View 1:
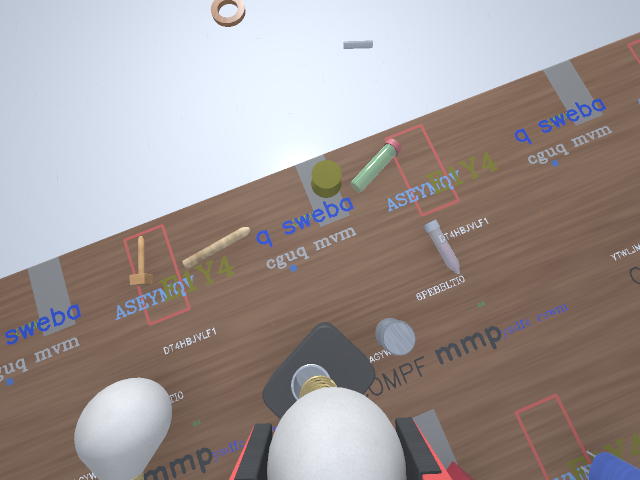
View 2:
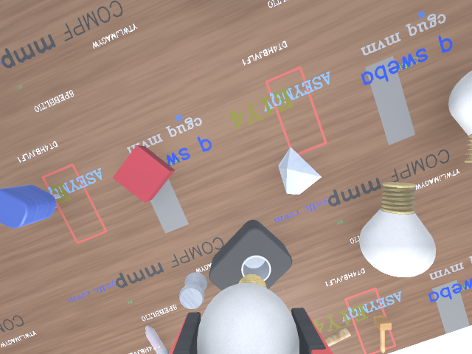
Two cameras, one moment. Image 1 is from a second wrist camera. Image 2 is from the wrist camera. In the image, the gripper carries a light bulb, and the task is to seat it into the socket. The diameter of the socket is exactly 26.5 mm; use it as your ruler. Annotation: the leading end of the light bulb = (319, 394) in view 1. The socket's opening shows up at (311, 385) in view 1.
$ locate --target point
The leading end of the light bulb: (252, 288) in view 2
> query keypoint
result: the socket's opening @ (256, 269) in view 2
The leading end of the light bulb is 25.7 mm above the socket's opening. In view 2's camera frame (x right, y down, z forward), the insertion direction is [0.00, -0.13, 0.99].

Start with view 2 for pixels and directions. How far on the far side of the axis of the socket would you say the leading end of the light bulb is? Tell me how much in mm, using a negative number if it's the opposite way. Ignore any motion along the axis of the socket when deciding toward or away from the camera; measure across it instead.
1.5

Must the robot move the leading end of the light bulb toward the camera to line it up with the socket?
Yes

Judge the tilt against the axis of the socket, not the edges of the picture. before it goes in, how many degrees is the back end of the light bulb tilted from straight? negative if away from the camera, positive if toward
+9°

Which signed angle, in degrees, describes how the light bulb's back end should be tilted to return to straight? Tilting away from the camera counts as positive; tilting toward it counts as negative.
+9°

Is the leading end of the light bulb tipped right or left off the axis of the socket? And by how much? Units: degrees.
Right, 6°
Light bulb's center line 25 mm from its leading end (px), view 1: (324, 416)
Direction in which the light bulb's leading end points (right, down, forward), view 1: [-0.11, 0.01, 0.99]
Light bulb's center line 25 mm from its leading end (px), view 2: (250, 304)
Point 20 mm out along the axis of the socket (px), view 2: (258, 281)
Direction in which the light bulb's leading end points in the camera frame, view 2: [0.14, 0.00, 0.99]
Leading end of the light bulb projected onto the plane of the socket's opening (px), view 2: (250, 272)
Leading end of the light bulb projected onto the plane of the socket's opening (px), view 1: (319, 381)
